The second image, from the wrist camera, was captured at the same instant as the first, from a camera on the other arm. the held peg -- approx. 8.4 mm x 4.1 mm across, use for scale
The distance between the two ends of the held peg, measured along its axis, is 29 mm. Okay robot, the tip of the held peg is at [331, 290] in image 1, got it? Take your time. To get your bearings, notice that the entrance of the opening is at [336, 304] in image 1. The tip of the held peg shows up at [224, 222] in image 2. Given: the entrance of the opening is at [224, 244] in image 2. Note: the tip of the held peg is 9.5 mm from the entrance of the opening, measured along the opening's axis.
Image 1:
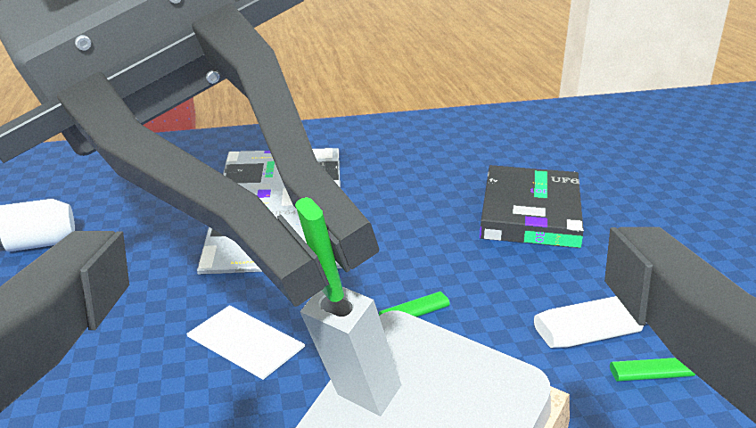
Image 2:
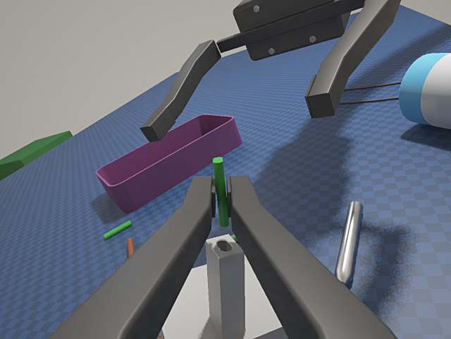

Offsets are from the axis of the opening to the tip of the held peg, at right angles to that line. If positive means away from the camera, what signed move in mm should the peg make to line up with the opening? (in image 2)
-2.9 mm
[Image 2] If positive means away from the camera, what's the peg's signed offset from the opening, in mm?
+2.9 mm
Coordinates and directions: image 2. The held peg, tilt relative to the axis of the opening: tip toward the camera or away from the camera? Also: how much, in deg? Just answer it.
Toward, 1°
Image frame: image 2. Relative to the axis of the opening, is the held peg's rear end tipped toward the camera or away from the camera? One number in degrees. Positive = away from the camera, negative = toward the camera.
1
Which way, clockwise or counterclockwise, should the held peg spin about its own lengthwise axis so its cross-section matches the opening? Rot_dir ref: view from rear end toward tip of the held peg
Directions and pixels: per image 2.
Counterclockwise
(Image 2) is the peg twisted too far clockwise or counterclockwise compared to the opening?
clockwise
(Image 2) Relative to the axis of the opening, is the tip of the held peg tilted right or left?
Right
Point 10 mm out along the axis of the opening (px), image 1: [327, 281]
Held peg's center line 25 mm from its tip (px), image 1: [312, 221]
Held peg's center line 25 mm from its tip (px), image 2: [218, 168]
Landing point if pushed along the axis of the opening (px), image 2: [225, 241]
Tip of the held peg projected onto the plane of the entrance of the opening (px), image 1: [340, 312]
